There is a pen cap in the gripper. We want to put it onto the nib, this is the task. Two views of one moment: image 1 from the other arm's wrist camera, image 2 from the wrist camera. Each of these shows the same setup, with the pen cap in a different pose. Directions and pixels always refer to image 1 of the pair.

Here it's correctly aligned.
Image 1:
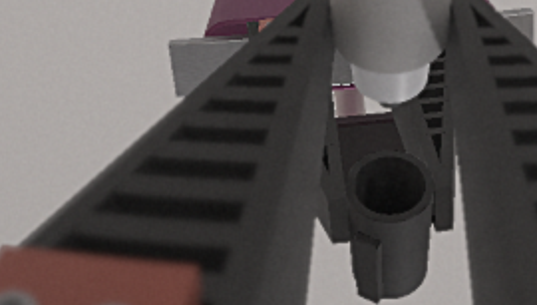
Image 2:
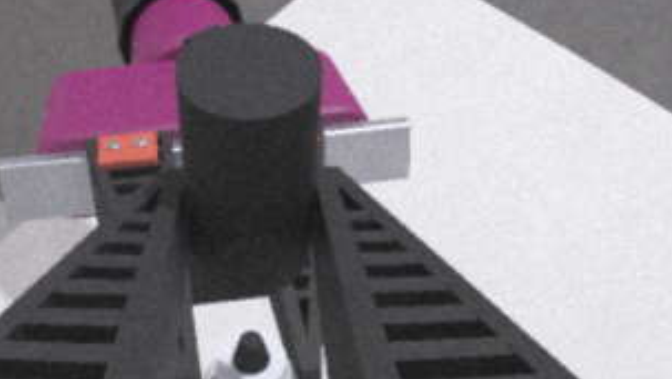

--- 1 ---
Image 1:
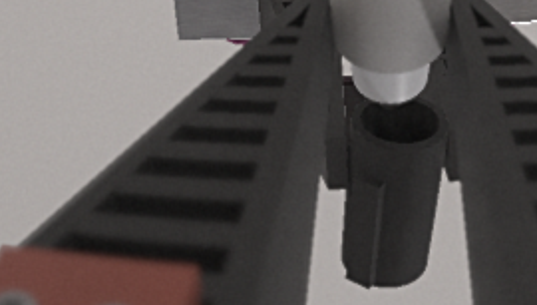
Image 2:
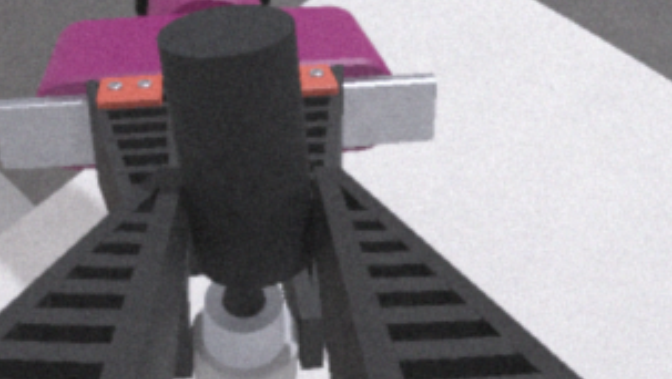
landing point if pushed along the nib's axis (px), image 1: x=400, y=99
